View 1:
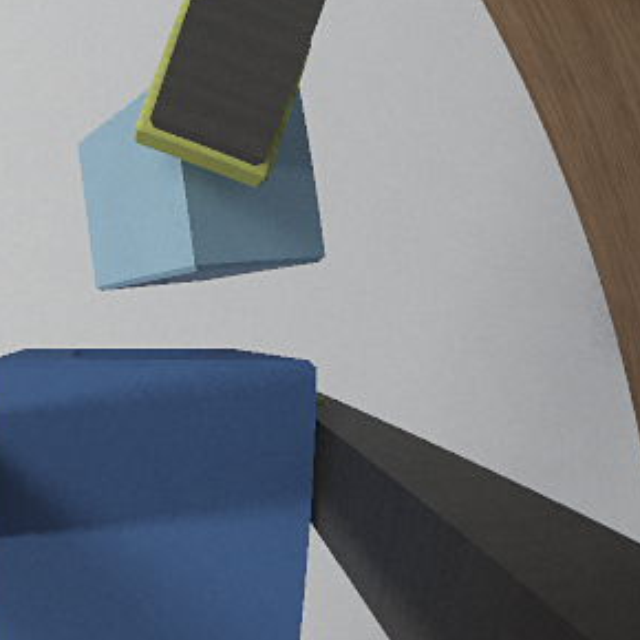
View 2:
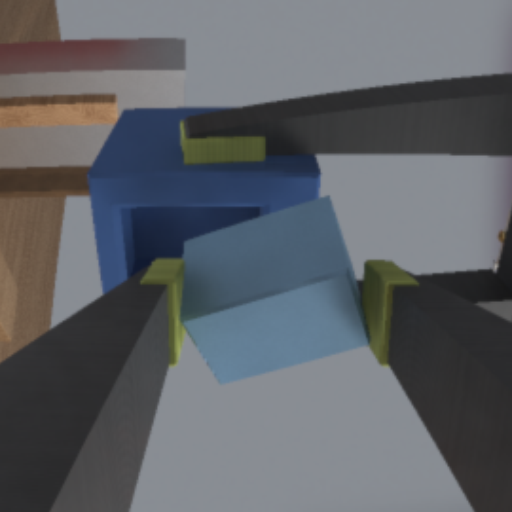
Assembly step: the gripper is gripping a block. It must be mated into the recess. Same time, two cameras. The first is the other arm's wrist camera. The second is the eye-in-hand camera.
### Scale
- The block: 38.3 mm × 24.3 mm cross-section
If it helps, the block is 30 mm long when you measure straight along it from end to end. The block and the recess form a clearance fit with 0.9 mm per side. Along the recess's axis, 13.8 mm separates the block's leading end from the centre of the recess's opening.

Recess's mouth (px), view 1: [148, 352]
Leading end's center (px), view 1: [201, 276]
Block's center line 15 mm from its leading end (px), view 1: [190, 192]
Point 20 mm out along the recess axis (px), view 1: [147, 254]
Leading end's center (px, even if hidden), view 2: [270, 252]
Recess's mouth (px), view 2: [191, 250]
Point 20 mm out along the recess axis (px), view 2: [187, 289]
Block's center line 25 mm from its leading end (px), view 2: [277, 319]
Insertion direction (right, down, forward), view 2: [-0.01, -0.56, 0.83]
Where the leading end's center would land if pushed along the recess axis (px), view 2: [268, 227]
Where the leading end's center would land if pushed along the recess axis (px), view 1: [201, 356]
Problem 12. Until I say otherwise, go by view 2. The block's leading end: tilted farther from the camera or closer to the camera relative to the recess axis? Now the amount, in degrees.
Closer, 7°
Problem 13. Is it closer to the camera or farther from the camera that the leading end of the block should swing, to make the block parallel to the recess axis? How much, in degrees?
Farther, 7°
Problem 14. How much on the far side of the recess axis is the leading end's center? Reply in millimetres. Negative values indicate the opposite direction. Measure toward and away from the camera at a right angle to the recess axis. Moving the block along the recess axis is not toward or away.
-7.9
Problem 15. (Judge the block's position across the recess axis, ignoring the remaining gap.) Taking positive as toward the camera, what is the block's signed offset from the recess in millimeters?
+7.9 mm
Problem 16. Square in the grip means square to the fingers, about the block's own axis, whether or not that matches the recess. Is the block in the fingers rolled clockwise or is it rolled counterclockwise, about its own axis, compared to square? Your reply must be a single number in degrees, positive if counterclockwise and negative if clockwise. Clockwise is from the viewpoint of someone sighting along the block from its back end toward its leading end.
21
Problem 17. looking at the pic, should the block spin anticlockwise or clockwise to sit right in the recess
clockwise
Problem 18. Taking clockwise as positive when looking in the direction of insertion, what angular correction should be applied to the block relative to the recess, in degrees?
21°
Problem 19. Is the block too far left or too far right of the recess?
right
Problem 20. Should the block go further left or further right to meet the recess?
left
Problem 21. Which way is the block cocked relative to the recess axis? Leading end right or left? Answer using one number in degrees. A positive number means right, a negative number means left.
-1
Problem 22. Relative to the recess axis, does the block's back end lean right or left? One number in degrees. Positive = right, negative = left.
1
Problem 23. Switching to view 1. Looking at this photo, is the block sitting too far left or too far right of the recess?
It's sitting too far right.
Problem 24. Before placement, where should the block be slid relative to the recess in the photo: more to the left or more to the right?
It should be slid more to the left.
